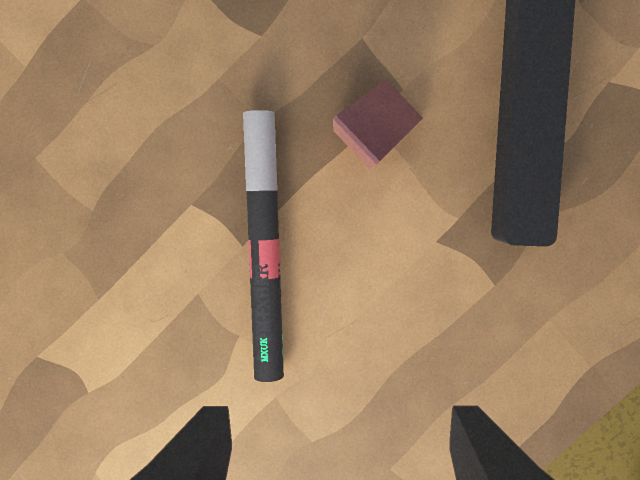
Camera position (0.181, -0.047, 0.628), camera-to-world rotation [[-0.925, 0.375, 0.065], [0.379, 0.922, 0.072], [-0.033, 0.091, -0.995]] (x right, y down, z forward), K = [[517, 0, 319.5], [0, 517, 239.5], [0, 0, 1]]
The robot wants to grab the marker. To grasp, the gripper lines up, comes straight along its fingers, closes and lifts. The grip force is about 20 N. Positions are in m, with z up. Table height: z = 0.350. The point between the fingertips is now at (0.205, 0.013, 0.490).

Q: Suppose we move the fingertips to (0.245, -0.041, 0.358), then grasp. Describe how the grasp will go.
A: It's held firmly, and lifts cleanly.

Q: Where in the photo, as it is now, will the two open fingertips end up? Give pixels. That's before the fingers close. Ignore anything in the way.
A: (172, 250) and (286, 249)

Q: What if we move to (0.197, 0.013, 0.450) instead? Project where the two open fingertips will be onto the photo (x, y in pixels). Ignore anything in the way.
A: (274, 367) and (447, 367)

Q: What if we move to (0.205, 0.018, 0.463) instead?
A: (253, 405) and (439, 405)

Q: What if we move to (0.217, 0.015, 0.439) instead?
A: (232, 382) and (393, 382)

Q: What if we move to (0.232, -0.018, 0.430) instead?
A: (167, 313) and (321, 312)

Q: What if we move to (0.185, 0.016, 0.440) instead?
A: (310, 355) and (475, 354)

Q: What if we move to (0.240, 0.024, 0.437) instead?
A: (186, 423) and (344, 423)

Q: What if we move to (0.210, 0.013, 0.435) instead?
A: (247, 366) and (407, 366)

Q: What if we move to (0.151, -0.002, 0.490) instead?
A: (391, 309) and (621, 307)
